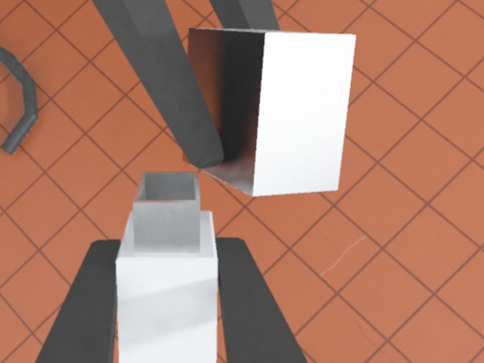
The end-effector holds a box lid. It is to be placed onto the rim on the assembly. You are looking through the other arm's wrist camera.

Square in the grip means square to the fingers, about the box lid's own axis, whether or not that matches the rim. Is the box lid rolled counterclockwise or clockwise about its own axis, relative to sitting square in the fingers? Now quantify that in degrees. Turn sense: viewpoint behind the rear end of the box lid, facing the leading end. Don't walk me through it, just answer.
18° clockwise

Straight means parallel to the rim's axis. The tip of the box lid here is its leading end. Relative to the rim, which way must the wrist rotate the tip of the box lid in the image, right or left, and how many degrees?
Right, 3 degrees

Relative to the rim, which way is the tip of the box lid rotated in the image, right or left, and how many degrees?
Left, 3 degrees

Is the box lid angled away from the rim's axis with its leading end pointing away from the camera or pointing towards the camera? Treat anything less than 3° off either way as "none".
none

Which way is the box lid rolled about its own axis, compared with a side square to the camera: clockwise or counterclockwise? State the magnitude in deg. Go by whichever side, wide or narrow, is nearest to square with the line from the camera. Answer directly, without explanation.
31° counterclockwise

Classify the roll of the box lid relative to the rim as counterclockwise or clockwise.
counterclockwise
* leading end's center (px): [253, 175]
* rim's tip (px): [168, 185]
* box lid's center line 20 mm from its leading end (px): [260, 82]
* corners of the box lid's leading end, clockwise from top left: [182, 161], [254, 157], [337, 191], [252, 197]
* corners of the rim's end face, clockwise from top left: [142, 171], [198, 171], [200, 202], [133, 202]
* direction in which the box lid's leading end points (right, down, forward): [-0.03, 0.96, 0.28]
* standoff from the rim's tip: 1.9 mm
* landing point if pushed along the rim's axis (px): [253, 183]
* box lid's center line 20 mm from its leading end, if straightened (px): [256, 82]
